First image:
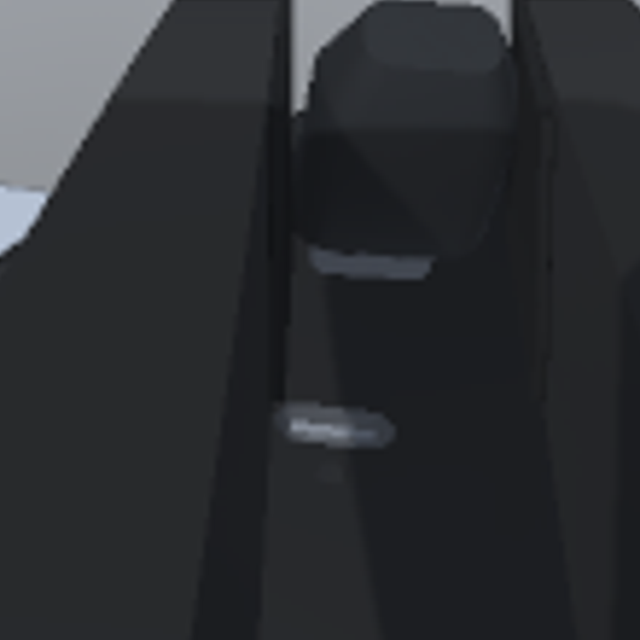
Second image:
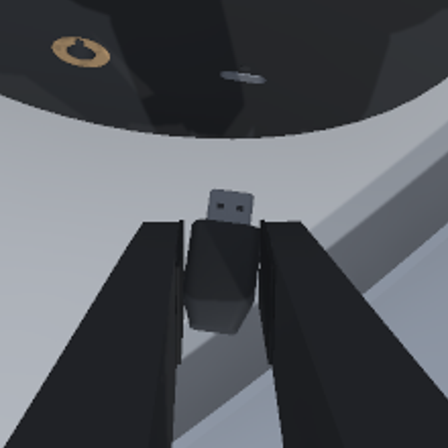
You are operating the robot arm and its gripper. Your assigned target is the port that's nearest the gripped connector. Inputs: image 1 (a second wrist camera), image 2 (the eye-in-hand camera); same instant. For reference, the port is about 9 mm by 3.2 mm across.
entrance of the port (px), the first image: [334, 426]
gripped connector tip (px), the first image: [369, 262]
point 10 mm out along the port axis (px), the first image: [352, 364]
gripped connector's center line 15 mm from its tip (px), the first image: [404, 140]
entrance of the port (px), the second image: [243, 77]
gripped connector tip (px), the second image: [232, 192]
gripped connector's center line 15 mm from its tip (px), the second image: [221, 269]
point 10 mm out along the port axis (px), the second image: [237, 122]
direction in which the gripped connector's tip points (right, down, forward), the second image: [0.14, -0.90, 0.42]
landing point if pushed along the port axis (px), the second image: [247, 77]
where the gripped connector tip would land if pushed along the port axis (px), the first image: [322, 426]
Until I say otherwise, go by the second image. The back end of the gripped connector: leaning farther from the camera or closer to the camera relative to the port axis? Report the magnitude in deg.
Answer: 0°
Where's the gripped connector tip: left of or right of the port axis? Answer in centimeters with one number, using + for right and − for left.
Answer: 0.09
